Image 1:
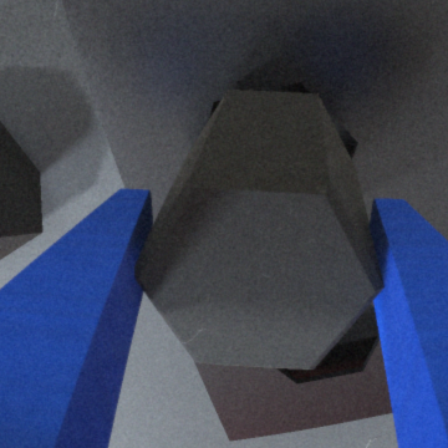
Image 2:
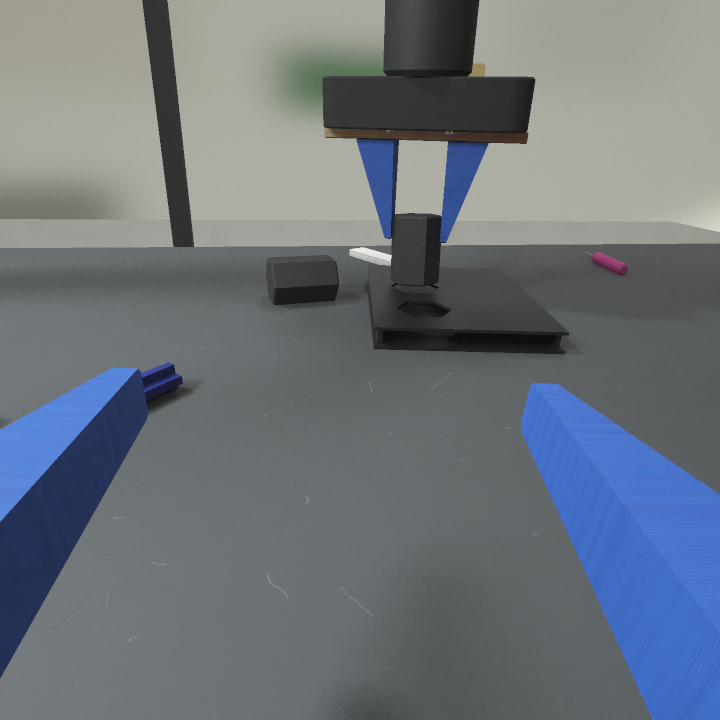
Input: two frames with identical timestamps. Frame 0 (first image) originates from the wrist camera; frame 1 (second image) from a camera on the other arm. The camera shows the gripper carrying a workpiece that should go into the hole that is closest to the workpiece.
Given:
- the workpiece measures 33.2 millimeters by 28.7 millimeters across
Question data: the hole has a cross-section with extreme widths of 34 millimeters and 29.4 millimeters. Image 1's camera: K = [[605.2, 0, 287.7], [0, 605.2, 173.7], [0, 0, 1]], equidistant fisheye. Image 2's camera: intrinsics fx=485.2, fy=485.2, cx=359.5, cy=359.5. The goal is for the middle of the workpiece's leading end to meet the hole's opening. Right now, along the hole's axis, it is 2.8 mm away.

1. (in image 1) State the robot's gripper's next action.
Tilt the workpiece's tail end 3 degrees right and 3 degrees farther from the camera, pivoting on its leading end. Twist it 16 degrees counterclockwise, as seen from its tail end. Move the workpiece 0.8 mm right and 1.0 mm farther from the camera. Then guide it straight in.

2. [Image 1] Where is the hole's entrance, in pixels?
[274, 161]

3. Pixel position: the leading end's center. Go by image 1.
[270, 162]

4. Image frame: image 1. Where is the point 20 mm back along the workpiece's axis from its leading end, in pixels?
[265, 205]

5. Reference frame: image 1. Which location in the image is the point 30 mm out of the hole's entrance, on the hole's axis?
[276, 240]

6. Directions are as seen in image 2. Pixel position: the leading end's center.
[414, 282]

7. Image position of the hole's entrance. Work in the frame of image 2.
[414, 286]

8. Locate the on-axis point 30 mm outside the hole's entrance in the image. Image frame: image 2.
[418, 242]

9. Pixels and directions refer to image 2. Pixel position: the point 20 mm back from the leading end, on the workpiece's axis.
[415, 252]

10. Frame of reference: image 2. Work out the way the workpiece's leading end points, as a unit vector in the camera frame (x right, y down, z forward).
[0.00, 0.93, 0.36]

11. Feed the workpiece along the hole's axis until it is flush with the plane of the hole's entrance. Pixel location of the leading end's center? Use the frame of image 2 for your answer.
[413, 286]

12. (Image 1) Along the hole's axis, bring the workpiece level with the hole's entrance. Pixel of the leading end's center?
[270, 156]

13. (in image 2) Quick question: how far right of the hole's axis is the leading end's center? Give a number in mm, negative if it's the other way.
-0.8

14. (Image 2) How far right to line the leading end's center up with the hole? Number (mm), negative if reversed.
0.8
